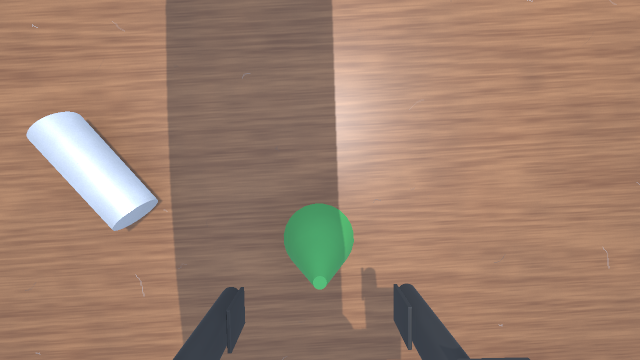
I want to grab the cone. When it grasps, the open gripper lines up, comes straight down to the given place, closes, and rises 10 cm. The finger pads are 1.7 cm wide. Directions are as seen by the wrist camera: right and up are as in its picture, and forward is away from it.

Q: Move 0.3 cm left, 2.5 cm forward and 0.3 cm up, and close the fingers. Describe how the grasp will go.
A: It's held firmly, and lifts cleanly.

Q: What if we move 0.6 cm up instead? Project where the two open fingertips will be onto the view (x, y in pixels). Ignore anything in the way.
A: (245, 290) and (392, 287)

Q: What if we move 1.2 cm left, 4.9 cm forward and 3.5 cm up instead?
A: (246, 213) and (352, 211)

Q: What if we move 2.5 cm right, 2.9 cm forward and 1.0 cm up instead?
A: (303, 261) and (423, 259)

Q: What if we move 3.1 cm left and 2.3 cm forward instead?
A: (198, 285) and (323, 283)
